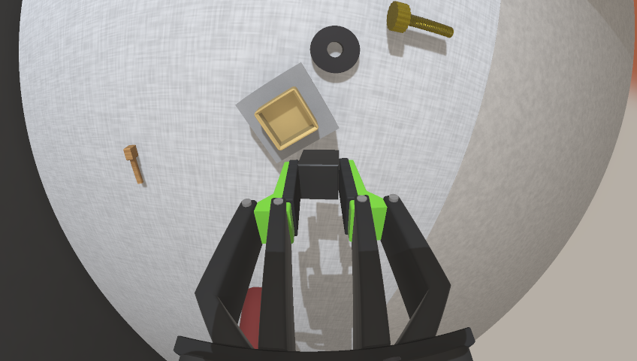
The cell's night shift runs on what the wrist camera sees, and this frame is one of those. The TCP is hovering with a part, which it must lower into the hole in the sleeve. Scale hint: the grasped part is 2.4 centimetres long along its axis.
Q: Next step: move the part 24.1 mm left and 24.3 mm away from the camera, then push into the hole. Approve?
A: Not yet. That move goes the wrong way. Swing the part's rear end 9° right, pivoting on its leading end. Turn it 28° counterclockwise, as seen from its rear end. Shift the part 24.1 mm left and 24.3 mm towards the camera. Then slide it straight in.
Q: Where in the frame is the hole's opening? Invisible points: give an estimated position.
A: (286, 120)
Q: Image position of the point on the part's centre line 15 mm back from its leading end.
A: (319, 175)
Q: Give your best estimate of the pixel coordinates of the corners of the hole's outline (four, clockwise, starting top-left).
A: (258, 114), (293, 92), (314, 127), (280, 147)
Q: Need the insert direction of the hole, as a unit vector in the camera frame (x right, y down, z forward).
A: [-0.06, -0.49, 0.87]
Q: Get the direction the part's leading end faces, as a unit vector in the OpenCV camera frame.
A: [0.10, -0.48, 0.87]
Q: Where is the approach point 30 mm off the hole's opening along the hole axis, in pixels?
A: (283, 133)
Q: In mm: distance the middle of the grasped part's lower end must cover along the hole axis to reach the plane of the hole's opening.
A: Hard to tell at this size: about 14 to 33 mm. A closer look would help.
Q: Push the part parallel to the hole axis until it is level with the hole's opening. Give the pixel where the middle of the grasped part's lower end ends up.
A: (318, 149)
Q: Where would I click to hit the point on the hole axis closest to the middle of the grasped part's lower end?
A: (283, 132)
